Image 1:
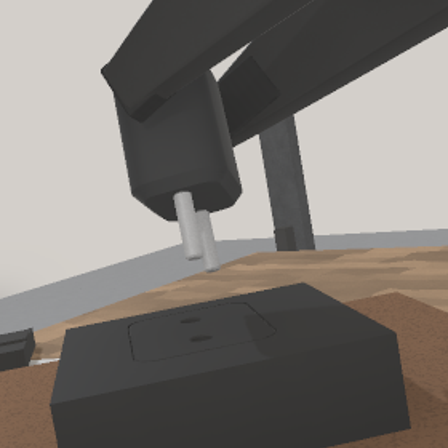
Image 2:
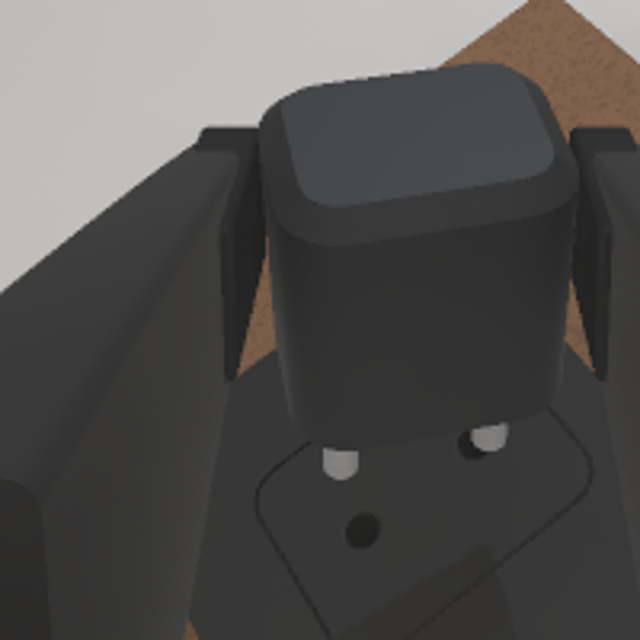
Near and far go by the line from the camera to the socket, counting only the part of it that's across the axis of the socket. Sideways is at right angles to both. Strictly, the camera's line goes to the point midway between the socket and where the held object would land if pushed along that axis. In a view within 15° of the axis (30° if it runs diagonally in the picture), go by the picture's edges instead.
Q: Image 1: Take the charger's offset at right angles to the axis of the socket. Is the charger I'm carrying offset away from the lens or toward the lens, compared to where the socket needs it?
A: It's offset away from the lens.
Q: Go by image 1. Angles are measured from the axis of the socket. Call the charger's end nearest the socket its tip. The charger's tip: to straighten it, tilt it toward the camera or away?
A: Away, by 21°.
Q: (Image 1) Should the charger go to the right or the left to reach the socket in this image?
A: The left
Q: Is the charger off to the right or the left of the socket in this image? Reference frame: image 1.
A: The right
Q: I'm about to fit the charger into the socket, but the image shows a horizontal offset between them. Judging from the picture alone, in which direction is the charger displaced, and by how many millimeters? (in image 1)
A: Right, 4.7 mm.
